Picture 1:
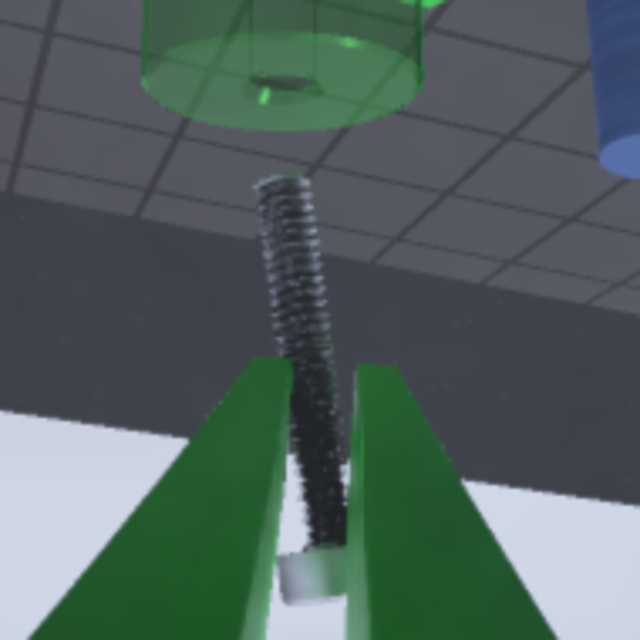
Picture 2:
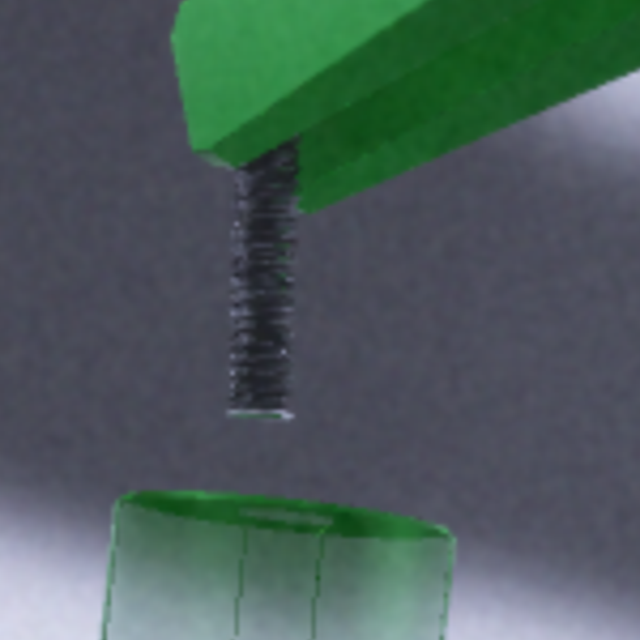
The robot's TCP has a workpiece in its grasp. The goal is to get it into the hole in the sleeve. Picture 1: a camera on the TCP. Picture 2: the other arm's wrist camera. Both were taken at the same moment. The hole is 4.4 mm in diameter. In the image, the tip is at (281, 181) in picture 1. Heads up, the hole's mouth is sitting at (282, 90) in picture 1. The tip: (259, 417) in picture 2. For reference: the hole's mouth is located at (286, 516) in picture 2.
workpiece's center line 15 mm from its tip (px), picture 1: (310, 391)
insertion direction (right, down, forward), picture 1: [0.00, -0.99, 0.17]
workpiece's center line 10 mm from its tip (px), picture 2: (264, 243)
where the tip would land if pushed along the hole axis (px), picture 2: (248, 515)
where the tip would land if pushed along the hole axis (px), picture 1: (281, 103)
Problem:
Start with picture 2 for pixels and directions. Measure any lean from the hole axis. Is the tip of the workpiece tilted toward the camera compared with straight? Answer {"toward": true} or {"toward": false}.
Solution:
{"toward": false}
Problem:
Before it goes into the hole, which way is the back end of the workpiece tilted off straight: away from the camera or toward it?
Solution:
The back end is tilted 6° toward the camera.
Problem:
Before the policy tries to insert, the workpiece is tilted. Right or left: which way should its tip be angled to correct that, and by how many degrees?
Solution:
Left, 4 degrees
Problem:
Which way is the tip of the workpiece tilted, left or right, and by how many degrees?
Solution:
Right, 4 degrees
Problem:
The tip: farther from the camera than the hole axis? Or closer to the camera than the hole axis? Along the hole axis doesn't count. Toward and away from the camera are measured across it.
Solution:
farther
